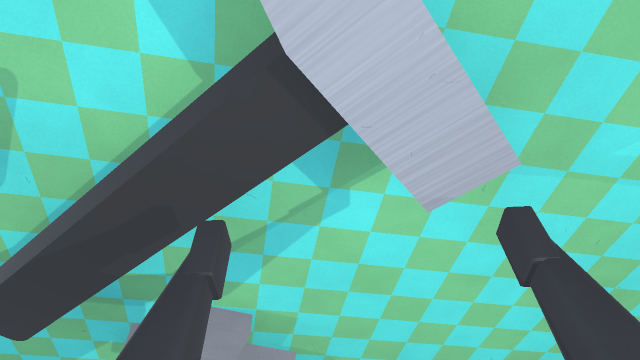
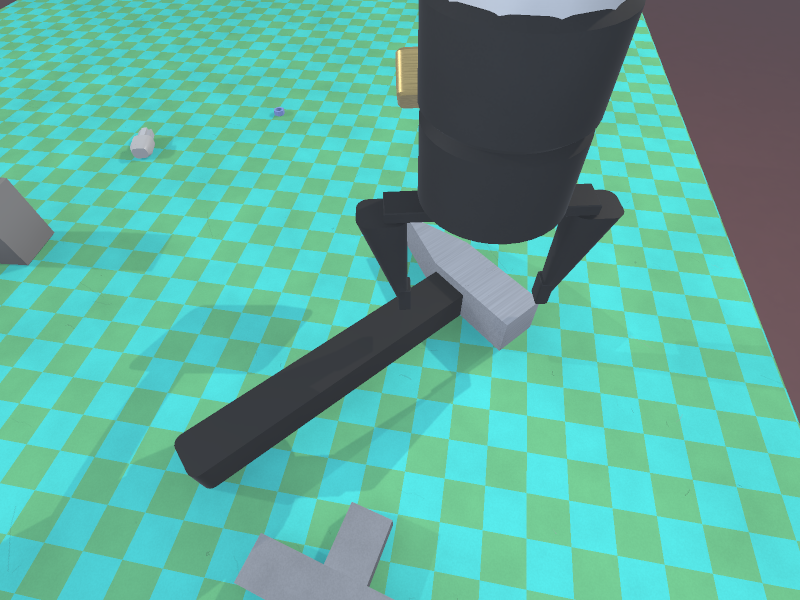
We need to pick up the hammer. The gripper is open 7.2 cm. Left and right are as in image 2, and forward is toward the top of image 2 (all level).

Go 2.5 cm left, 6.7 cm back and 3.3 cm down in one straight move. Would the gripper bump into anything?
No.
